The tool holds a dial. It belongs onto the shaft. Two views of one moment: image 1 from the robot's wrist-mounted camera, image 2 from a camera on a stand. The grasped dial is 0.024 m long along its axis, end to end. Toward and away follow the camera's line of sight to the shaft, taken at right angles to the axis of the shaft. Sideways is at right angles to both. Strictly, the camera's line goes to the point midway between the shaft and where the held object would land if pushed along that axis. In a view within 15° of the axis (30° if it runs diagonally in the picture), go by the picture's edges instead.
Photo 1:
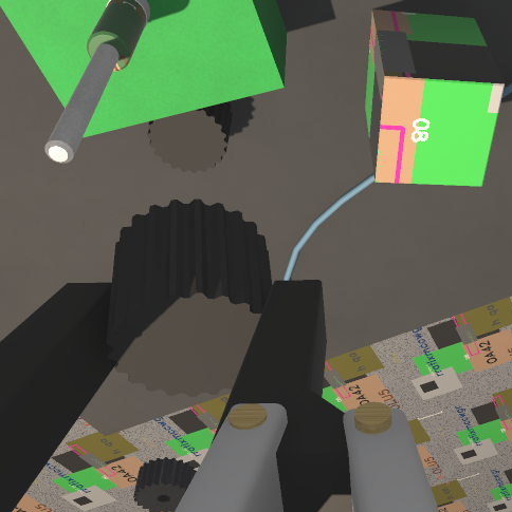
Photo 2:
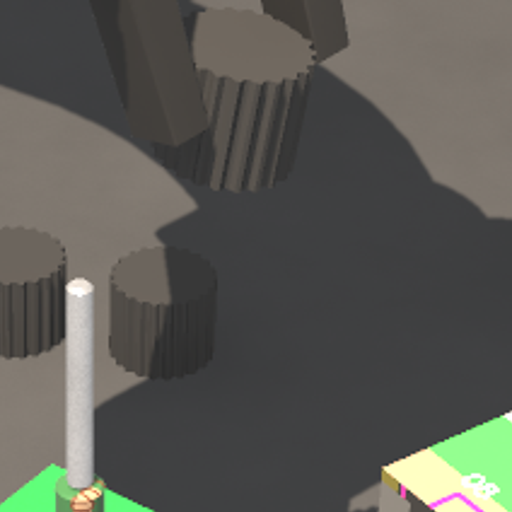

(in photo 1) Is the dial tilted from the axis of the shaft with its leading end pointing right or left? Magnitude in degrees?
8° left

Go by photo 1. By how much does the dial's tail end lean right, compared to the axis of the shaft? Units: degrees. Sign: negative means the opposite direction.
+8

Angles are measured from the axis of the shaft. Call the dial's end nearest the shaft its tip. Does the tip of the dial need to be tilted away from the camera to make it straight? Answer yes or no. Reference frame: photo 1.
yes

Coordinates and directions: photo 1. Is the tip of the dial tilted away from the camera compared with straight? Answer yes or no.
no
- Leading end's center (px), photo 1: (194, 255)
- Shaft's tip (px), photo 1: (58, 154)
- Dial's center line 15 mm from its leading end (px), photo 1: (195, 311)
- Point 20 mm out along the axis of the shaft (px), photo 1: (30, 210)
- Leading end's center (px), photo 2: (222, 152)
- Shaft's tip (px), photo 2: (79, 283)
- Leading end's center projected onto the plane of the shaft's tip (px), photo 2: (218, 255)
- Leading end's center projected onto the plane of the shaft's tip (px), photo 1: (206, 188)

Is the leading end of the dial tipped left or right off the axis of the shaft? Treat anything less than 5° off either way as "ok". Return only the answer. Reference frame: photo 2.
Left

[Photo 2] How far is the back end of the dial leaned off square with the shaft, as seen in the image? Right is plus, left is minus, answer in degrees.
8°

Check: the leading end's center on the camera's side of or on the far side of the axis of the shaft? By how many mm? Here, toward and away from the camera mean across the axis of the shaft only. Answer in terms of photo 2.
11 mm to the far side

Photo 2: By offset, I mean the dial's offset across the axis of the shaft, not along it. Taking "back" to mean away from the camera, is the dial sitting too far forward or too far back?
too far back
